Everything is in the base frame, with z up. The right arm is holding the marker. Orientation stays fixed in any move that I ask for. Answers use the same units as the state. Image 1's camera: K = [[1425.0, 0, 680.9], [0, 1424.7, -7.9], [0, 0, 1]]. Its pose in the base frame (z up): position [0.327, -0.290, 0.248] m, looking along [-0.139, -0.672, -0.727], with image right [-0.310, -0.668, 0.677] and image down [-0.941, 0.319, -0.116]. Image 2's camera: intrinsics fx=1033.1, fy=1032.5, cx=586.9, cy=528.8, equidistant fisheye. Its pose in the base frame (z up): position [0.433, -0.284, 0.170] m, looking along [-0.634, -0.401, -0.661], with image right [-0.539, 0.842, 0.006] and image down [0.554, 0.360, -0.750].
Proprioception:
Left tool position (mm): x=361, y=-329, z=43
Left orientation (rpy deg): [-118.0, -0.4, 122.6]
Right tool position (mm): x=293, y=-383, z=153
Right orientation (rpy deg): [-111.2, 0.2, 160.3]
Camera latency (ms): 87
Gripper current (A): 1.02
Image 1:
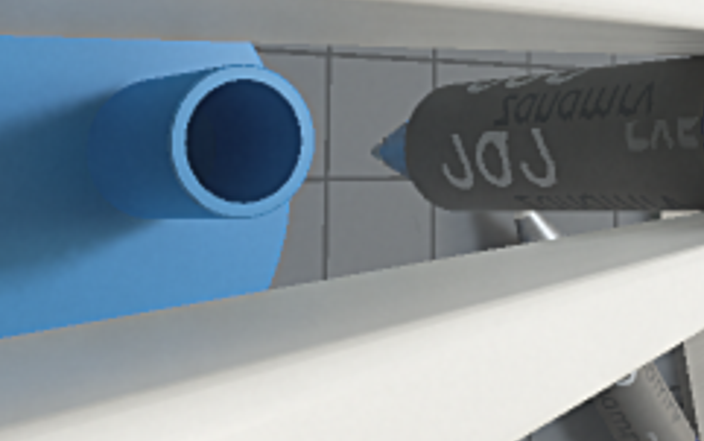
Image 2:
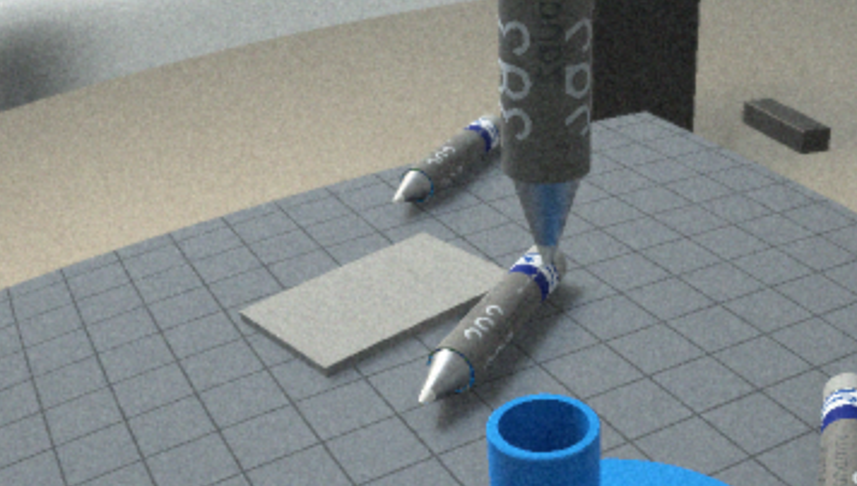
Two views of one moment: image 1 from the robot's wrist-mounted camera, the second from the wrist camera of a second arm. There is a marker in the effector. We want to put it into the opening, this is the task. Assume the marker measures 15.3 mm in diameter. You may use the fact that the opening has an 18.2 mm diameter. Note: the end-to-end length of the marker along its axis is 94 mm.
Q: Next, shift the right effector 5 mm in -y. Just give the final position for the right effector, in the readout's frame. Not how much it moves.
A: x=293, y=-388, z=153
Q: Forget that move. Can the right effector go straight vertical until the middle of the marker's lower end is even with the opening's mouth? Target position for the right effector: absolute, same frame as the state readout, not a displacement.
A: x=293, y=-383, z=119
